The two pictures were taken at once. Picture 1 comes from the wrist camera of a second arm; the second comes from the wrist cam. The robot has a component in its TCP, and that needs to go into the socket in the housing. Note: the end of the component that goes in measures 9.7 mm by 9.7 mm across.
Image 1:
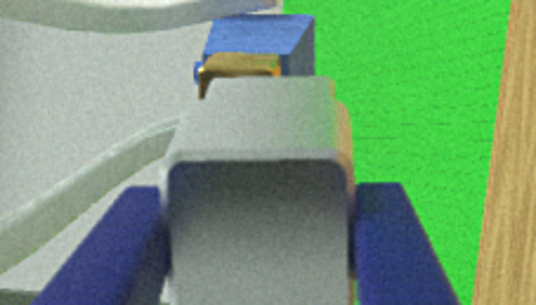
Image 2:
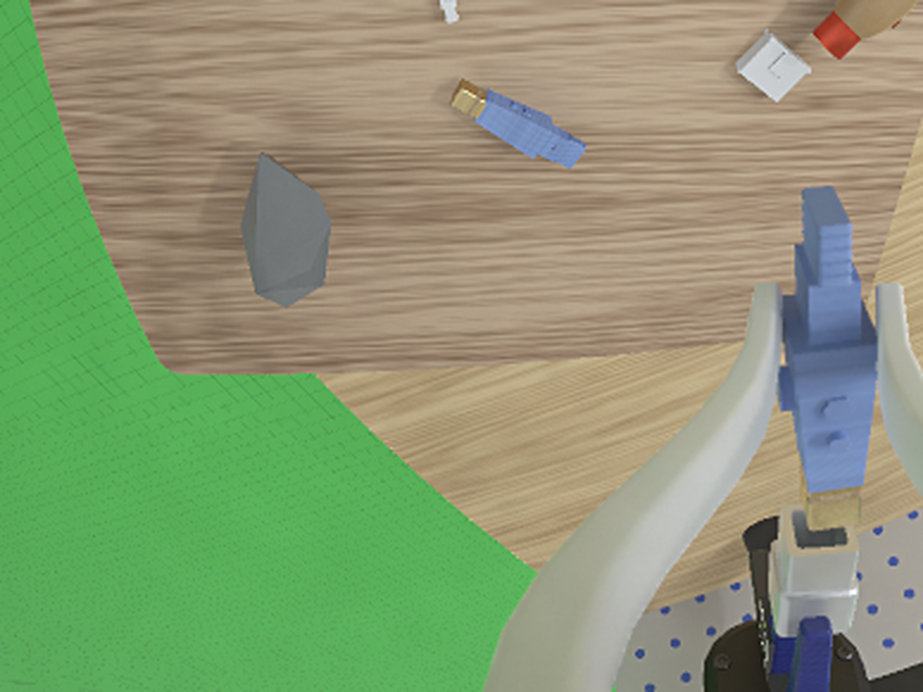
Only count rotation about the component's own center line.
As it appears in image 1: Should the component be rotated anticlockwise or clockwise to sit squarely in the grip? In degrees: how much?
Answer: 12 deg anticlockwise
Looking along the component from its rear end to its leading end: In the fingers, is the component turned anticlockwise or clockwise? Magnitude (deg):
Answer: 12 deg anticlockwise
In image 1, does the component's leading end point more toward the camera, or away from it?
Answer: Toward
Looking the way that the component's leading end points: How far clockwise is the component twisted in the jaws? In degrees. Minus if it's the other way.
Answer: -12
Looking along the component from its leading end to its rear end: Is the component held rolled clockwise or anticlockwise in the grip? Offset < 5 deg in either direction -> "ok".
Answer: Clockwise
